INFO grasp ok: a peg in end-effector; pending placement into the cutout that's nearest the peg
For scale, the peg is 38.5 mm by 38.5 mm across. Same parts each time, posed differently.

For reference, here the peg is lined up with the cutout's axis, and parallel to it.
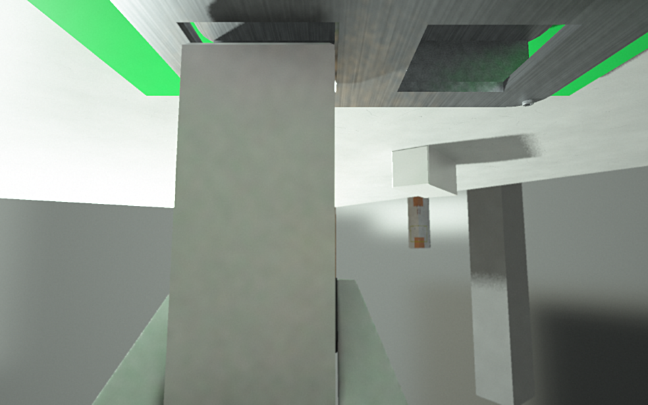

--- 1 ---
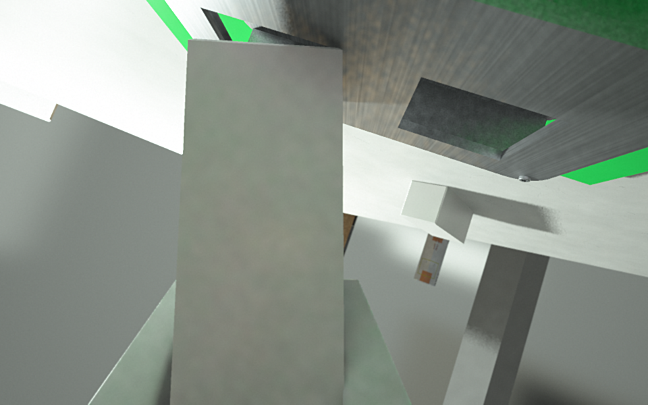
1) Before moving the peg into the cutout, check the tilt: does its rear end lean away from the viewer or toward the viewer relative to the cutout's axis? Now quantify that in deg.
6.4° toward
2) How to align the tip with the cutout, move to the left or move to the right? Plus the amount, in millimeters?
2.1 mm right
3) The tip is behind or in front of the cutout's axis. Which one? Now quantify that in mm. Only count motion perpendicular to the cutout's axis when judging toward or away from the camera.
6.0 mm in front
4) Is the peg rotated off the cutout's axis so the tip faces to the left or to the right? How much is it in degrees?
18.4° left
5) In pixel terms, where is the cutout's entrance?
(282, 67)
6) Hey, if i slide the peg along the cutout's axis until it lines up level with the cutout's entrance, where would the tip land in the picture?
(278, 56)
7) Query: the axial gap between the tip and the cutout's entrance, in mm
6.9

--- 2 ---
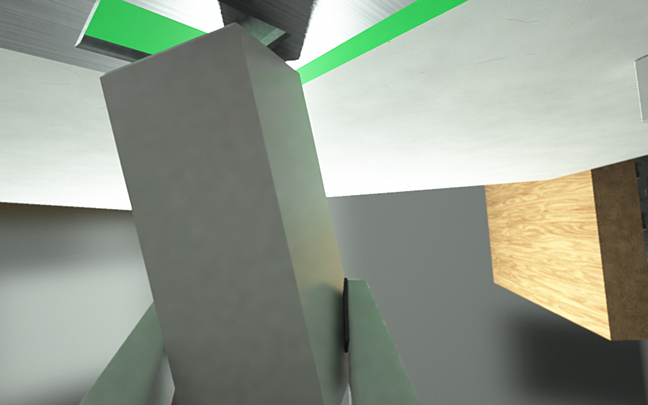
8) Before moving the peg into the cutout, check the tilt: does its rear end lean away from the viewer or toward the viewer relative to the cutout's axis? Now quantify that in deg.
2.6° away
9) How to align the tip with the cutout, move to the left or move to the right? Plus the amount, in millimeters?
7.1 mm left
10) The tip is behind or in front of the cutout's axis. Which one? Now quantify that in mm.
3.2 mm behind
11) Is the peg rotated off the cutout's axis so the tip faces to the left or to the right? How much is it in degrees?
10.4° left
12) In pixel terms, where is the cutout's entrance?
(183, 41)
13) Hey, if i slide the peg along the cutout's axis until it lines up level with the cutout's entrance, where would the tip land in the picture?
(211, 50)
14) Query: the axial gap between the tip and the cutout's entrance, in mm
6.0

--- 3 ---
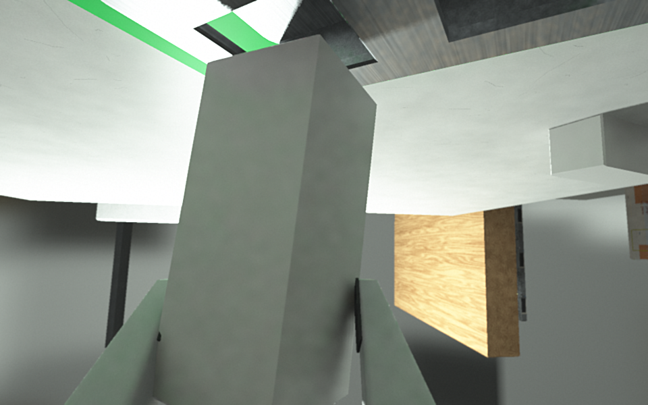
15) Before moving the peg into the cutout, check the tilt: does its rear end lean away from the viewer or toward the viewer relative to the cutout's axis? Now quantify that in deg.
1.1° toward
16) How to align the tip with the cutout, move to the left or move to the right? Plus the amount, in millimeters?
2.3 mm left
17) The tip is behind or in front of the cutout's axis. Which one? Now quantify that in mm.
3.3 mm behind
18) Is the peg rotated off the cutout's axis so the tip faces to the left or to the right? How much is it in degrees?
5.3° right
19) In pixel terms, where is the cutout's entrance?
(292, 46)
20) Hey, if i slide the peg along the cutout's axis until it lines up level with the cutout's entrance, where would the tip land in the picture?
(299, 53)
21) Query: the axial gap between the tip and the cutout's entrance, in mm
9.5

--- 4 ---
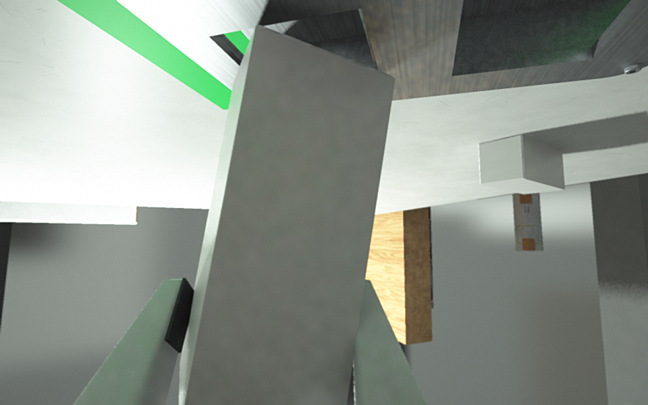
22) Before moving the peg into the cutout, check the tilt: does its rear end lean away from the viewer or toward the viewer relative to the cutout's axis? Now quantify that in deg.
2.3° away
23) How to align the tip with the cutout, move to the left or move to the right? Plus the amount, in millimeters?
0.1 mm right
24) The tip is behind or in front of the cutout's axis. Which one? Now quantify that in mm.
0.0 mm
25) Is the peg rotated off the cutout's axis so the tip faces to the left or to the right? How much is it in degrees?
8.8° right
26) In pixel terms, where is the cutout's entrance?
(307, 64)
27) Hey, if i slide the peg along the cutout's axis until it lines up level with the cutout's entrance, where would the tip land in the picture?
(307, 64)
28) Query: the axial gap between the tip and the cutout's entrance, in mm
4.1

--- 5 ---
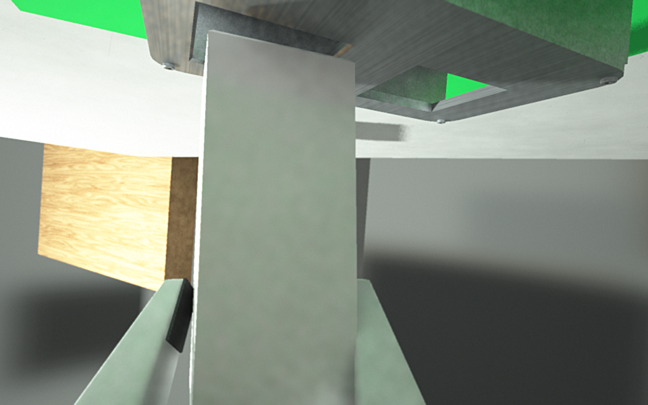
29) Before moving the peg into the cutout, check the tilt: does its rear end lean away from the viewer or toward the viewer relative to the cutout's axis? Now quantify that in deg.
8.1° toward
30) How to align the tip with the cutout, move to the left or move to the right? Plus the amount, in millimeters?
2.7 mm left
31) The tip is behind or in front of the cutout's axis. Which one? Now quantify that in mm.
0.8 mm behind
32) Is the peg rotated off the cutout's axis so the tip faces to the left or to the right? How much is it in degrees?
2.5° left
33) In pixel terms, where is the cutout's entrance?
(263, 54)
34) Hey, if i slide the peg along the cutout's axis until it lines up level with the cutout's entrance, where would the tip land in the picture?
(272, 56)
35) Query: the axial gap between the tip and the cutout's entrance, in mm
6.2

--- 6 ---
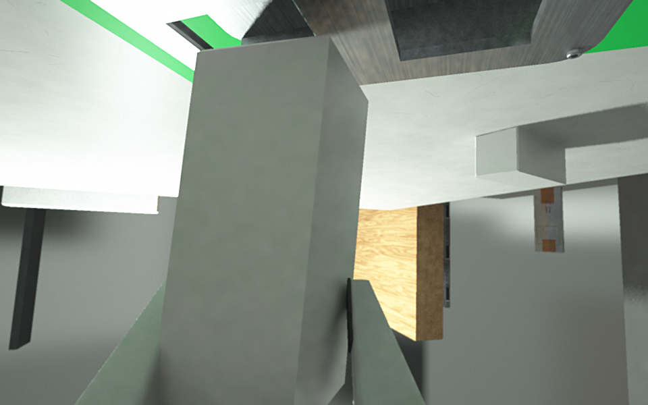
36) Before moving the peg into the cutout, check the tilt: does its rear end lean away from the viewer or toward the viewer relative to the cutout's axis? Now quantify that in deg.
1.5° away
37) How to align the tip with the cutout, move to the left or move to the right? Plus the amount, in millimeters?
10.1 mm left
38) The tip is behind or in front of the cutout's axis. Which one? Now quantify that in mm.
9.8 mm in front
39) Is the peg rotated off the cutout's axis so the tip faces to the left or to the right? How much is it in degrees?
3.1° right
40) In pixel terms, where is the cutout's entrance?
(261, 49)
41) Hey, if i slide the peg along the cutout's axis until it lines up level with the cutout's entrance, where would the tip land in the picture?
(294, 37)
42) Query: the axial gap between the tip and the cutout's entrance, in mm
12.4

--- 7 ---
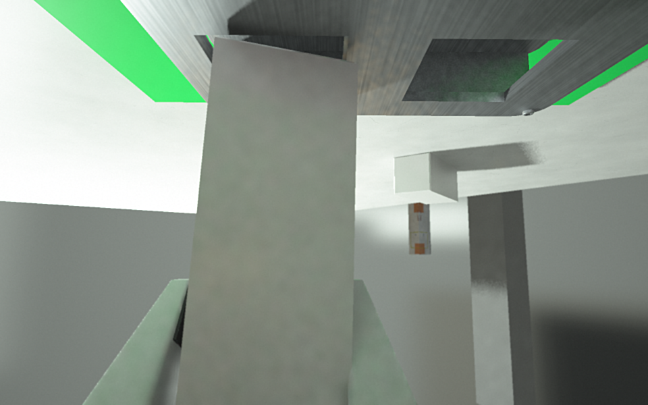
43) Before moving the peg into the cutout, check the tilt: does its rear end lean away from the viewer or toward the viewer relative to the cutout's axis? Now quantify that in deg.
2.9° toward
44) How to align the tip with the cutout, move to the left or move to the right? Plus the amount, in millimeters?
0.0 mm
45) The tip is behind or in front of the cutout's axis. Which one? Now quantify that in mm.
0.0 mm
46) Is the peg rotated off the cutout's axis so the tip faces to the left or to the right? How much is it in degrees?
1.9° right
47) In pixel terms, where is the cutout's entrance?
(281, 74)
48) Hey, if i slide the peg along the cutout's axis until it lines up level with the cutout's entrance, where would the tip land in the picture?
(281, 74)
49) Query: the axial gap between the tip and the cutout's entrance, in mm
3.0
